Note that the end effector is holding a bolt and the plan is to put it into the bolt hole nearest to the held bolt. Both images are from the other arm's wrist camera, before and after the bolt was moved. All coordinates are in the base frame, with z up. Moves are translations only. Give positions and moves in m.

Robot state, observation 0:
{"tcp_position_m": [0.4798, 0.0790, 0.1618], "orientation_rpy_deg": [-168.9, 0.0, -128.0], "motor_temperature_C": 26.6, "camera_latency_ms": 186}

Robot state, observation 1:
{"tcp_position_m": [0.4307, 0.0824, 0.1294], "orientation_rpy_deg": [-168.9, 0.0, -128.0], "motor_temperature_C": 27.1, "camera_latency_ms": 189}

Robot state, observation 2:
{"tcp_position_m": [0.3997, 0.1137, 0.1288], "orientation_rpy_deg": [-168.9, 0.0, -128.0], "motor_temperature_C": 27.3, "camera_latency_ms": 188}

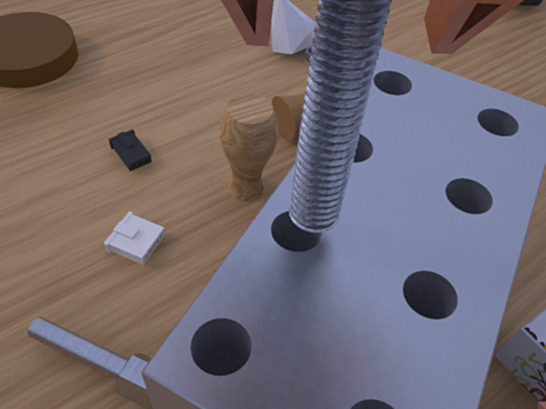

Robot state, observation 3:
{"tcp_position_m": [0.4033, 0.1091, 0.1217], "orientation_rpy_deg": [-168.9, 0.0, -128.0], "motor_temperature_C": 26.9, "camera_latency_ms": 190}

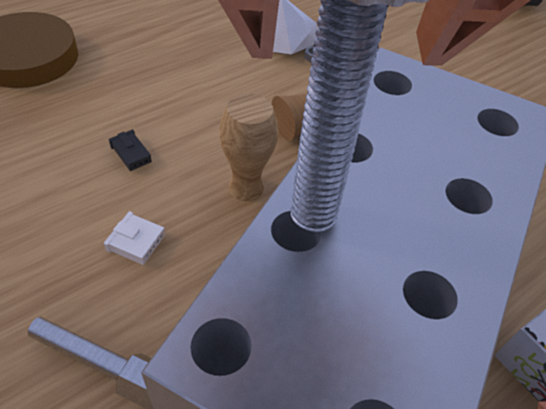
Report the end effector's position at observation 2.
[0.3997, 0.1137, 0.1288]
